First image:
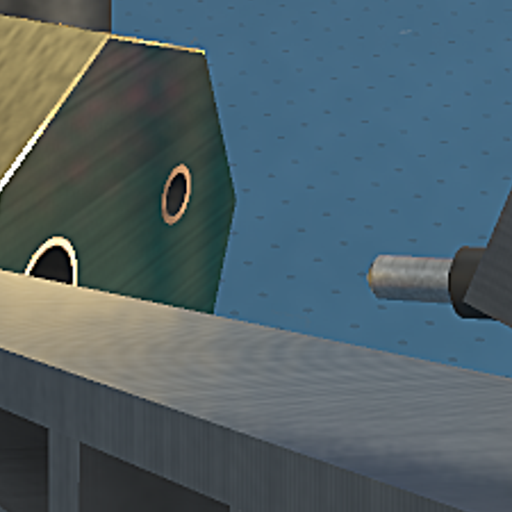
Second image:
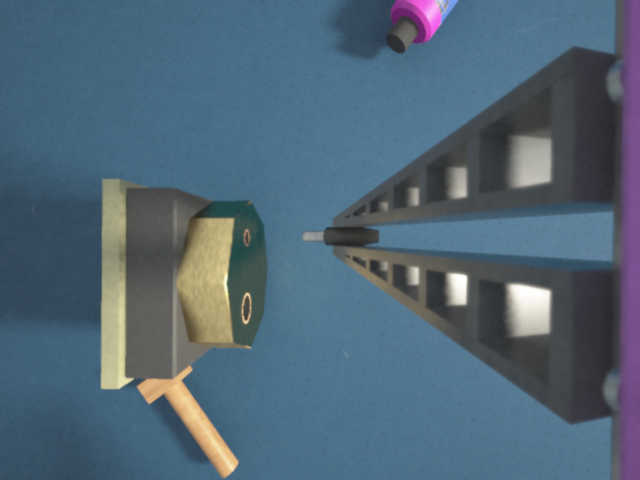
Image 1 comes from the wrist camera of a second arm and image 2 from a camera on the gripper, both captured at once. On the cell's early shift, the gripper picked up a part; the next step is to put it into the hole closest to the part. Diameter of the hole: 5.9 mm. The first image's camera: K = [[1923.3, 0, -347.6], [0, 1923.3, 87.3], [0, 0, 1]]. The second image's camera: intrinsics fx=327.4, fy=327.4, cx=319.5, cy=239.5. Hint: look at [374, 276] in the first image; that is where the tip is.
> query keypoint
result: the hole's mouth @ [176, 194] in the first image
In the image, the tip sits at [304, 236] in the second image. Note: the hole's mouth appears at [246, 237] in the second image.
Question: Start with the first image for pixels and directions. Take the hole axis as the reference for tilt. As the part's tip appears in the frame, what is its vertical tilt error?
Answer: Tip tilted down

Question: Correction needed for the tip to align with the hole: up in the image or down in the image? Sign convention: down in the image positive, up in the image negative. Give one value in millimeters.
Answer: -4.2

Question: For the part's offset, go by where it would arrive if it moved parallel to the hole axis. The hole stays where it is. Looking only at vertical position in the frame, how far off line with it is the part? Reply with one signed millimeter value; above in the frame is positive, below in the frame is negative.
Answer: -4.2 mm

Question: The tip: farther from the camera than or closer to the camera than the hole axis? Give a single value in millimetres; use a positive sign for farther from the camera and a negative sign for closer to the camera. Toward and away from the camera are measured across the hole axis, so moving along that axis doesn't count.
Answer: 3.1

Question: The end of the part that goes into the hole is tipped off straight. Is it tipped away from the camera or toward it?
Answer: away

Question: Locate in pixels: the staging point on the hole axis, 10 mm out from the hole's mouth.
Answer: [247, 211]

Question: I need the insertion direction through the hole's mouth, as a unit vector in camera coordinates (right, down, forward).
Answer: [-0.75, -0.18, 0.64]

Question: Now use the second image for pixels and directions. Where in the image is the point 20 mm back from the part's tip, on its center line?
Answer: [345, 236]

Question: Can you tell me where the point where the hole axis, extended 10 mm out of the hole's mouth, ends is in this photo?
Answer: [268, 237]

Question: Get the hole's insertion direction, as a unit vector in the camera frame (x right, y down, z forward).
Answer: [-1.00, 0.00, 0.06]

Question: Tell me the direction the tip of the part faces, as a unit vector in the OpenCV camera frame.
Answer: [-0.96, 0.00, 0.27]

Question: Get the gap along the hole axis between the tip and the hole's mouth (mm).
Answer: 26.4

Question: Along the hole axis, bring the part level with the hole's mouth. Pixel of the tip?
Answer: [250, 236]

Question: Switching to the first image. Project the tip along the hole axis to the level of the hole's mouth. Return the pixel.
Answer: [178, 228]

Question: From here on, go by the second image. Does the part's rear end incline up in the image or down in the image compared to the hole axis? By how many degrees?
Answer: 0°
